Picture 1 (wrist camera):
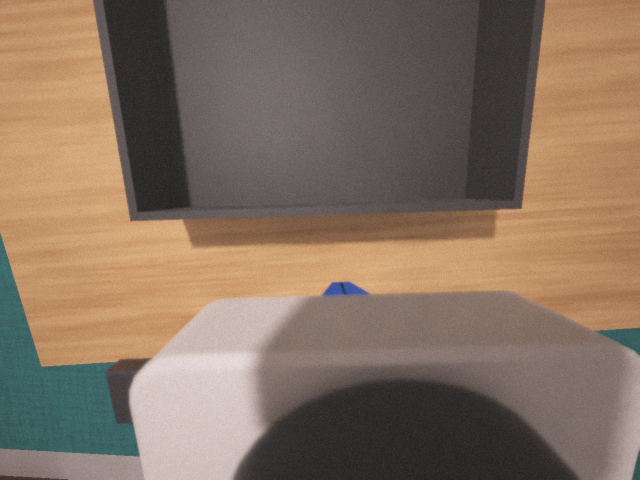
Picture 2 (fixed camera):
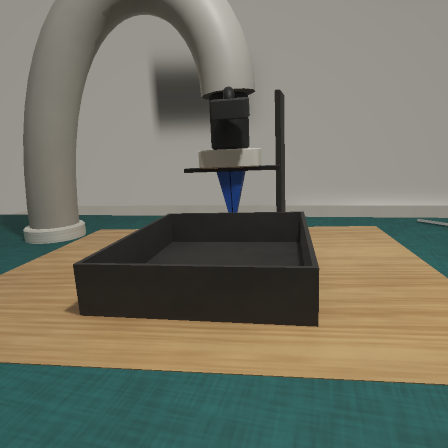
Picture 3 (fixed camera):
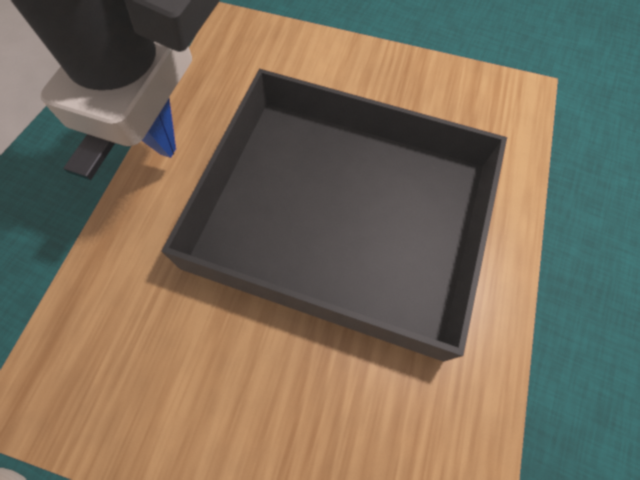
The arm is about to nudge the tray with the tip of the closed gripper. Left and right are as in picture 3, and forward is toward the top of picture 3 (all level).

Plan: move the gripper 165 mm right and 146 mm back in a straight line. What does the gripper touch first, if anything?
The tray
